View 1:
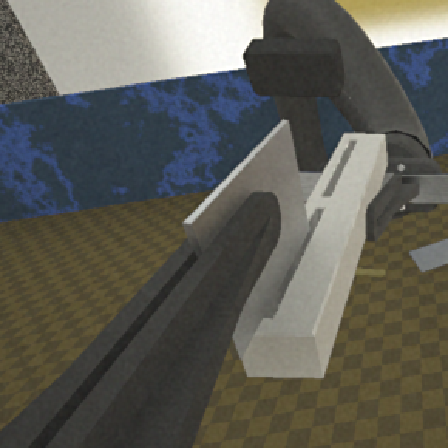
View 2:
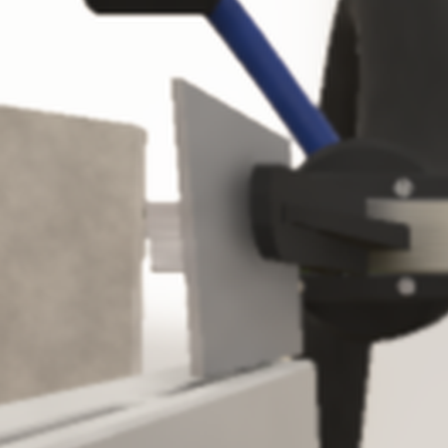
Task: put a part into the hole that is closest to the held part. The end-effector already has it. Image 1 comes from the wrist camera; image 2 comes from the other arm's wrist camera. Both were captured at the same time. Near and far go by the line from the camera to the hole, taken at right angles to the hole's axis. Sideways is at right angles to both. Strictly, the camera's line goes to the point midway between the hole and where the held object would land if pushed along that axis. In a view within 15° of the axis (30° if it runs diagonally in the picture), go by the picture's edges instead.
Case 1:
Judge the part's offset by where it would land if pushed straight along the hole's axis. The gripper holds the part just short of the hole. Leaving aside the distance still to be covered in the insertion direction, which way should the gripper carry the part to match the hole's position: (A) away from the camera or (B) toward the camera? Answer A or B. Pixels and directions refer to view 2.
B

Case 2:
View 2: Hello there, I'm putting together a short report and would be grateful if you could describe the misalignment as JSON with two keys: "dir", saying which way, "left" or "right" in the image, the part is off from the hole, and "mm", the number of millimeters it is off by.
{"dir": "right", "mm": 6.3}

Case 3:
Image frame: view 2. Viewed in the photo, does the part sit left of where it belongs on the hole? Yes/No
No

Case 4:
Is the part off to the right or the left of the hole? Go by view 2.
It's off to the right.
